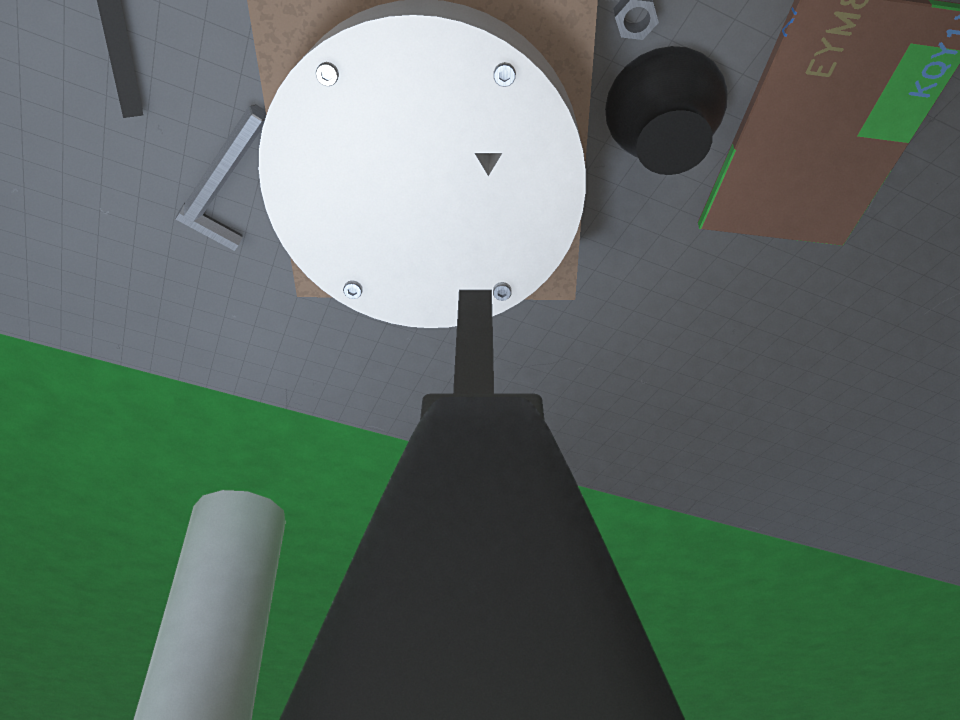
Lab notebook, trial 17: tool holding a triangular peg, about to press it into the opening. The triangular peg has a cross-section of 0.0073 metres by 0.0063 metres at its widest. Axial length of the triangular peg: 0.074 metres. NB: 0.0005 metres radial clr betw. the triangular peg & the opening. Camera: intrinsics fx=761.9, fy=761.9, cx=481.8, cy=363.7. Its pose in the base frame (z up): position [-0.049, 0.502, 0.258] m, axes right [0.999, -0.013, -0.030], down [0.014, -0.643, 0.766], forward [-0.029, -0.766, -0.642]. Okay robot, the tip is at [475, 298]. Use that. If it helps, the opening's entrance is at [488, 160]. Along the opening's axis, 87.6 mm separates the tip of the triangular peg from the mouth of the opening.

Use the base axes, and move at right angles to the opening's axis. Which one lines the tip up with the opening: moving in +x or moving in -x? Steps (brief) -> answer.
Move right ≈ 0.7 mm, along [1.00, -0.07, 0.02]
Move away from the camera ≈ 1.1 mm, along [-0.07, -0.96, 0.25]
x: 0.7 × 1.0 + 1.1 × -0.07 = 0.6 mm
Final answer: +x

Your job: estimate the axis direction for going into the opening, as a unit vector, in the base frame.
[0.00, -0.25, -0.97]

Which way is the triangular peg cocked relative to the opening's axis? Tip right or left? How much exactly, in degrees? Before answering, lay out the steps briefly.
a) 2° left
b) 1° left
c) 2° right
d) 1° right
Tip at [475, 298]
30 mm back along its center line: [474, 374]
If it were straight, that would be at [469, 378]
The difference has a component of 4.7 px right
At about 5.27 px/mm, that's 4.7 / 5.27 = 0.9 mm
Its back end leans asin(0.9 / 30) = 2° that way, so its tip points left
Final answer: a

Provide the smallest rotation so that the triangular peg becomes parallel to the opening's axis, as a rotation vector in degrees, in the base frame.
[2, -2, 0]

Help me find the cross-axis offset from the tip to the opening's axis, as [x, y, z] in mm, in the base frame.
[0.6, -1.1, 0.3]

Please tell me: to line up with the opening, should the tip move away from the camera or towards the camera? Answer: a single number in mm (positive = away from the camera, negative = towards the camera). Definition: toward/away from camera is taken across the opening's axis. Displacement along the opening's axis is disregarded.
1.1

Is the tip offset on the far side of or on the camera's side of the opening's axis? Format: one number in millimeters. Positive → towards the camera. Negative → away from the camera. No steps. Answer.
1.1

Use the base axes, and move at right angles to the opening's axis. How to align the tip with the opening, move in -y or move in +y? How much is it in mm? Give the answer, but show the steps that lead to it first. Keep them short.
Move right ≈ 0.7 mm, along [1.00, -0.07, 0.02]
Move away from the camera ≈ 1.1 mm, along [-0.07, -0.96, 0.25]
y: 0.7 × -0.07 + 1.1 × -0.96 = -1.1 mm
Final answer: -y, 1.1 mm

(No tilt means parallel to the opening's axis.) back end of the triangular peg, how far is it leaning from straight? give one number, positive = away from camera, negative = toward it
-2°

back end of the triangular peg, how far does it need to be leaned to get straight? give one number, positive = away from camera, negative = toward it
+2°
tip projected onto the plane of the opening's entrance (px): [486, 157]
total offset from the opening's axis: 1.3 mm
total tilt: 3°
